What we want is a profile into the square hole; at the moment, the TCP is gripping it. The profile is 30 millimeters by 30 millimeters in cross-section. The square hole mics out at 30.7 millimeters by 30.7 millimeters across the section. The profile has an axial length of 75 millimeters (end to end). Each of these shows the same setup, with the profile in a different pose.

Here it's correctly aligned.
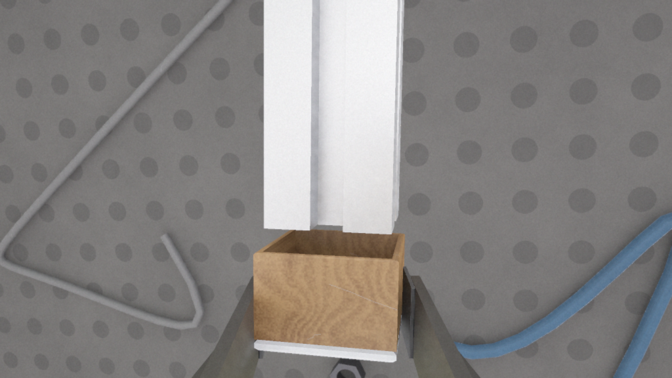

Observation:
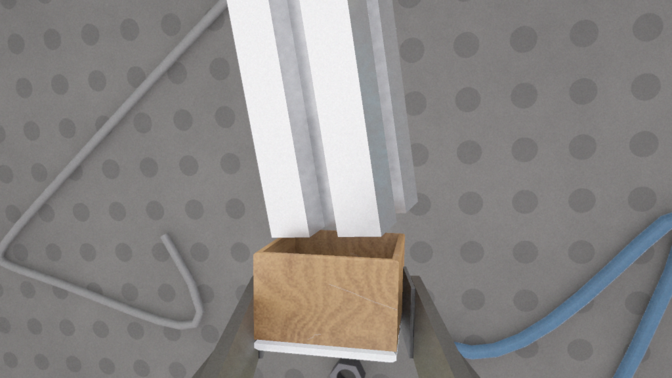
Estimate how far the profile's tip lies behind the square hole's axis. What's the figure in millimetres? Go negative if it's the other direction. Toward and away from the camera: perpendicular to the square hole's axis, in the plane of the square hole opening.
4.0
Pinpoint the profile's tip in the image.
(348, 218)
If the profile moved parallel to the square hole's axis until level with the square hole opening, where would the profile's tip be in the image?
(348, 239)
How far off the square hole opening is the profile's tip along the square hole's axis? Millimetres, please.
5.6 mm

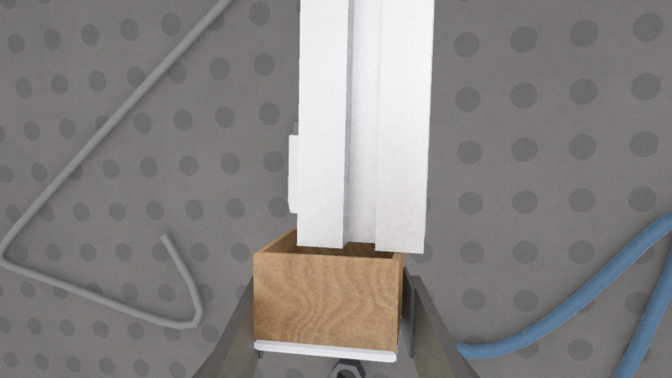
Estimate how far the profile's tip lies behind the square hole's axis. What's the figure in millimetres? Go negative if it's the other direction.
1.9
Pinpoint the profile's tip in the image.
(366, 237)
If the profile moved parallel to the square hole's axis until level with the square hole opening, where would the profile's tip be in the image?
(366, 241)
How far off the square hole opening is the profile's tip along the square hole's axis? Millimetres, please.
1.0 mm

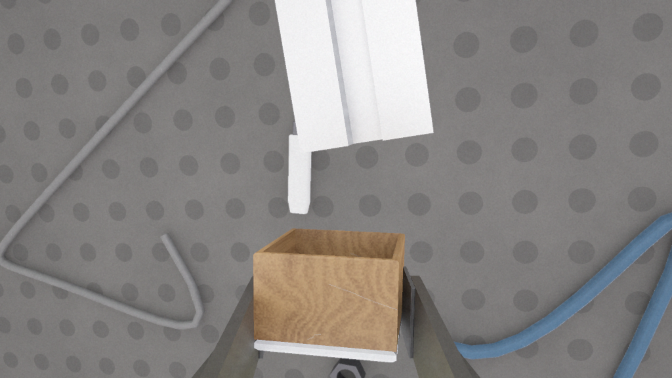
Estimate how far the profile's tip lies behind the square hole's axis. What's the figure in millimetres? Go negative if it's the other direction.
-1.8
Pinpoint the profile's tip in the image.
(372, 139)
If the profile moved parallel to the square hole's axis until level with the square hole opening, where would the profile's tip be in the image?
(369, 244)
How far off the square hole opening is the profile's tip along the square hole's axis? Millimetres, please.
26.8 mm

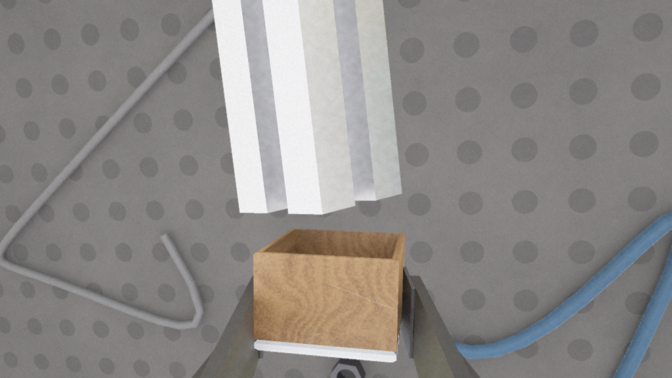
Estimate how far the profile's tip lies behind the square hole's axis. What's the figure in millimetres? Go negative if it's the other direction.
0.2
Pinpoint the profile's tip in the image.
(321, 203)
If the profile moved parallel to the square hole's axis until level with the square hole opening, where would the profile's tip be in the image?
(320, 241)
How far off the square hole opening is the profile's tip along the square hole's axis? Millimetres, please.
10.2 mm
